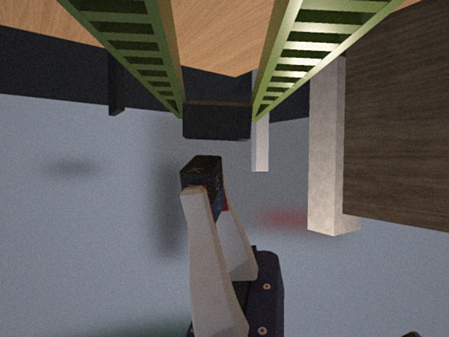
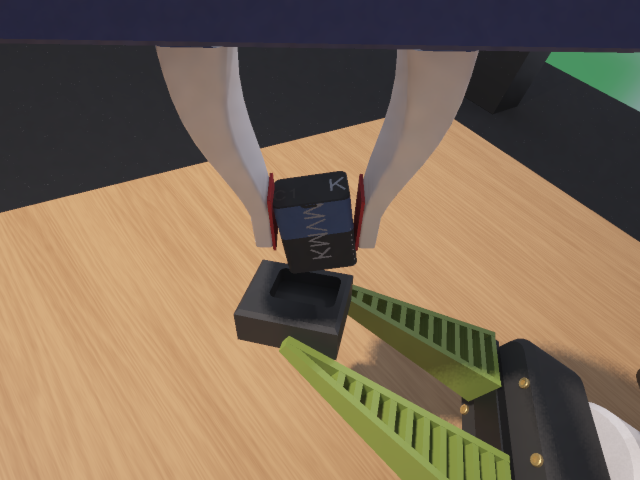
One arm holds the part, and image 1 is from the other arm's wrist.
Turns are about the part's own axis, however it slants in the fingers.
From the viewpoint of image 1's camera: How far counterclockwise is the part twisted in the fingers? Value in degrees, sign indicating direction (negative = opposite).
-2.9
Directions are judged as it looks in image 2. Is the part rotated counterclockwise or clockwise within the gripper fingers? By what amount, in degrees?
Counterclockwise, 2.9°
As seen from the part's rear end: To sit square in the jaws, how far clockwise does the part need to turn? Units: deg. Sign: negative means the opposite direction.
2.9
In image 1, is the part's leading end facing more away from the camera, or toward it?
Toward
